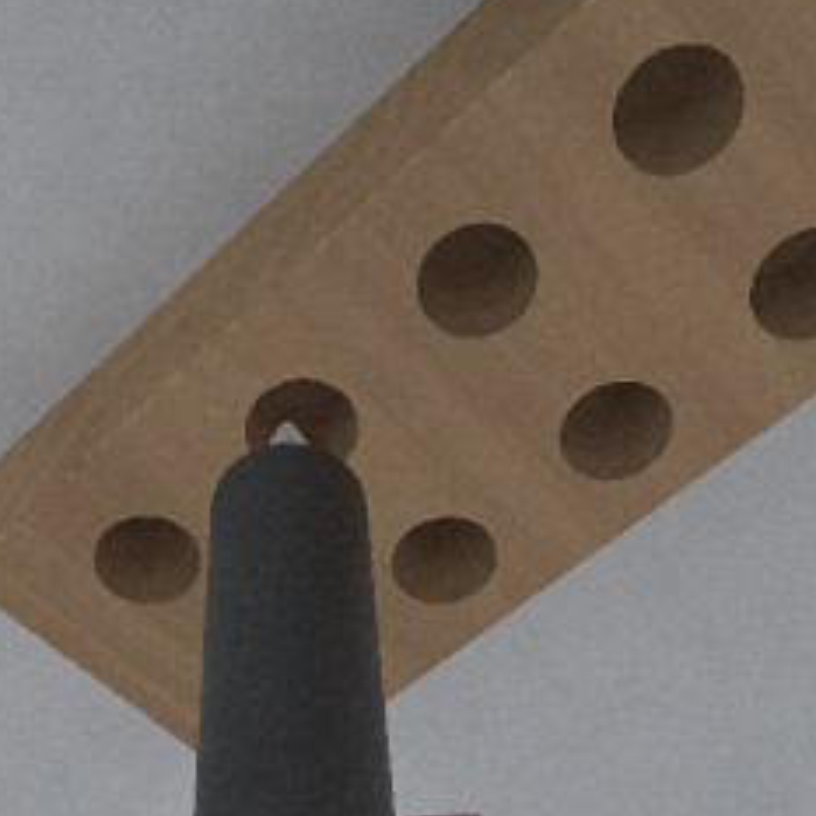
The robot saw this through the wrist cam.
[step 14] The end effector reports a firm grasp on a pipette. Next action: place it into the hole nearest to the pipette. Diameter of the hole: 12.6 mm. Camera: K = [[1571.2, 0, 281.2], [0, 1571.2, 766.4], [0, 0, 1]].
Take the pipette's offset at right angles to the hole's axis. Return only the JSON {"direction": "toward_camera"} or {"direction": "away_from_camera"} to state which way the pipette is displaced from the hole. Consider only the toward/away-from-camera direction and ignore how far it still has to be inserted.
{"direction": "toward_camera"}

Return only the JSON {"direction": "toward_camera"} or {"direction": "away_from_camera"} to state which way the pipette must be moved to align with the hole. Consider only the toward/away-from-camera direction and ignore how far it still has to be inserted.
{"direction": "away_from_camera"}

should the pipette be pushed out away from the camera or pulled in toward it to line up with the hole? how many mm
pushed out away from the camera, 2.0 mm

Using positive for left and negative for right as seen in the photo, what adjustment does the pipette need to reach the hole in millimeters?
-1.6 mm

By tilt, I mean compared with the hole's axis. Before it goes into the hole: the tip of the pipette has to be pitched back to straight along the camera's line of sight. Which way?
Toward the lens

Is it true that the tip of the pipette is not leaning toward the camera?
Yes

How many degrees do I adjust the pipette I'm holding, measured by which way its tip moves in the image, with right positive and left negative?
-2°
